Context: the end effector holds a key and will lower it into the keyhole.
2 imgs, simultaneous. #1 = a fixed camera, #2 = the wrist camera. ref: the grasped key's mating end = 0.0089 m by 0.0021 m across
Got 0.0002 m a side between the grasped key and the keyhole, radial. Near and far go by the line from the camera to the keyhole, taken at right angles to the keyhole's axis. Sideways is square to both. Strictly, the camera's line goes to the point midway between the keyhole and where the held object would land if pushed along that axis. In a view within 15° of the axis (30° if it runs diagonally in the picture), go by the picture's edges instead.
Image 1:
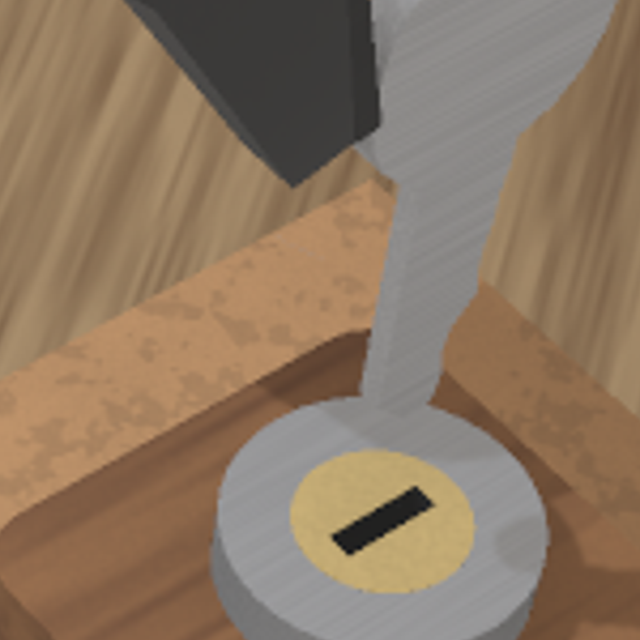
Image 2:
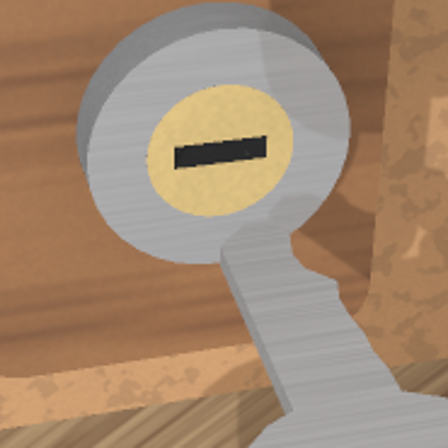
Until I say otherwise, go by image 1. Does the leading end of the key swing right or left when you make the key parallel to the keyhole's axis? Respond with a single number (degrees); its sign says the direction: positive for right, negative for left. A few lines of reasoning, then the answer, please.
Leading end at [407, 402]
30 mm back along its center line: [471, 102]
If it were straight, that would be at [472, 101]
The difference has a component of 0.8 px left
At about 14.83 px/mm, that's 0.8 / 14.83 = 0.1 mm
Its back end leans asin(0.1 / 30) = 0° that way
=> 0

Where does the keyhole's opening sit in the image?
[382, 521]

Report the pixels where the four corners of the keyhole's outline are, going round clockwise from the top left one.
[327, 537], [415, 485], [436, 505], [348, 557]

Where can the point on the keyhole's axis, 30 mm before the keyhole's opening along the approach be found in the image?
[440, 251]

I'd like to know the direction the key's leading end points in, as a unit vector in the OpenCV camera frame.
[-0.03, 0.54, 0.84]

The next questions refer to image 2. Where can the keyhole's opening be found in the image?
[220, 152]

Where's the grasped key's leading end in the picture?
[259, 230]

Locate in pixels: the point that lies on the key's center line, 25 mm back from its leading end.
[344, 405]

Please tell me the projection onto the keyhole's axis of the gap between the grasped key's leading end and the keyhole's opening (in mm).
14.1 mm

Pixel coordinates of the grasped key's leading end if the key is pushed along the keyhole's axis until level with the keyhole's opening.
[220, 151]

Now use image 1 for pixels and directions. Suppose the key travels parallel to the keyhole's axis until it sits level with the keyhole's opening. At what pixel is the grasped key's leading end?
[381, 521]
